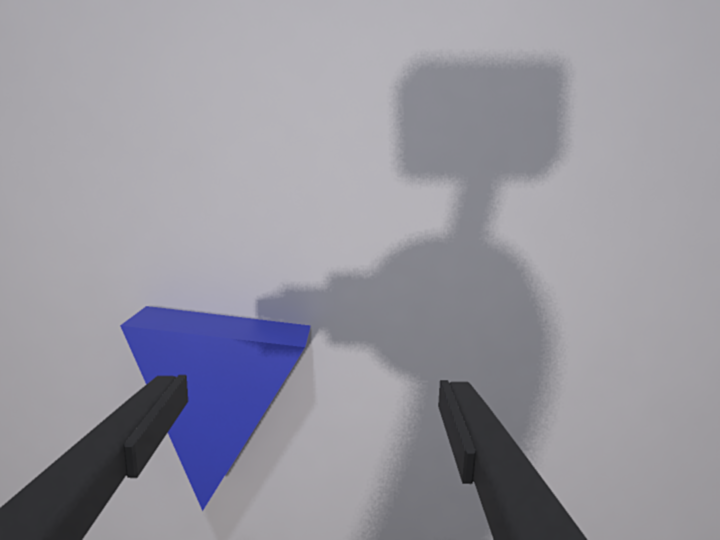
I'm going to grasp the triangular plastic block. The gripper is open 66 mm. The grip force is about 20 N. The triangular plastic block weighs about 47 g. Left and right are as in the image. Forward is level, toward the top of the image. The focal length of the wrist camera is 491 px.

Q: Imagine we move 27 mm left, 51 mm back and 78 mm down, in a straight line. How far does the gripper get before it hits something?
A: About 56 mm

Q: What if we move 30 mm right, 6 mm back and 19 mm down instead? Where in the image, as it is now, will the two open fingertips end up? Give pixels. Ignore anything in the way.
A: (308, 375) and (524, 379)

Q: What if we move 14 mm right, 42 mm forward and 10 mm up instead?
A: (221, 235) and (517, 242)
